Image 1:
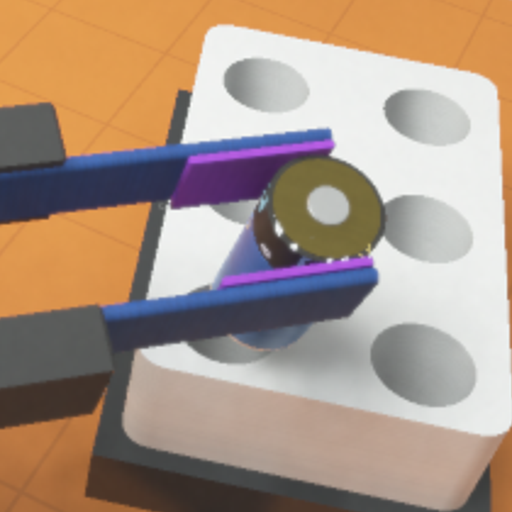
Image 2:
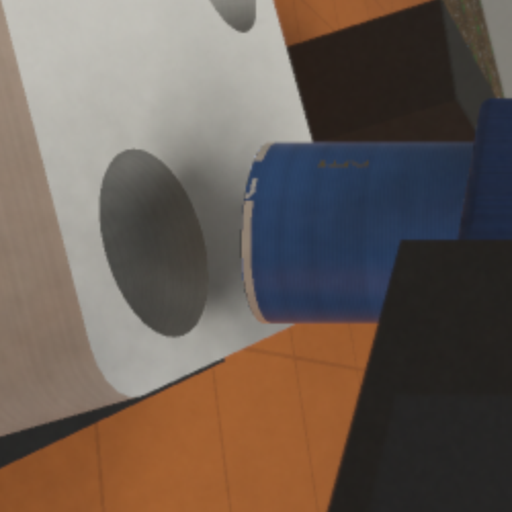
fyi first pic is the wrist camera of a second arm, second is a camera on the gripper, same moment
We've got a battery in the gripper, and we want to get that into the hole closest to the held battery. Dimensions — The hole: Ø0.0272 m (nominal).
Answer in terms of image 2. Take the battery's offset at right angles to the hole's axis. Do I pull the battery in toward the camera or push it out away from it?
Pull it in toward the camera, 6.2 mm.
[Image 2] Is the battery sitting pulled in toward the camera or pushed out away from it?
Pushed out away from the camera, 6.2 mm.
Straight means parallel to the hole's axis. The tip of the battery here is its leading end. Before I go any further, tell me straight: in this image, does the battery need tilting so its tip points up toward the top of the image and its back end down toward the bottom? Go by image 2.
No
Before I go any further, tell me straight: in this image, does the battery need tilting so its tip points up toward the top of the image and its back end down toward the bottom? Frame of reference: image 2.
No
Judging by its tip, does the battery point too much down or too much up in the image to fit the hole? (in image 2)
up
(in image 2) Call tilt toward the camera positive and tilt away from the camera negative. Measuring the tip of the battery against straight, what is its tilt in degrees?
+6°
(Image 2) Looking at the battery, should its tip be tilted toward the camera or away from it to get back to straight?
away
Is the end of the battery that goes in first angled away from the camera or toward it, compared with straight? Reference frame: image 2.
toward
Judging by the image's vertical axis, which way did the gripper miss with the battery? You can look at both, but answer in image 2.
Down
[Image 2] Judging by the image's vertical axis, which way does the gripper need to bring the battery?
Up
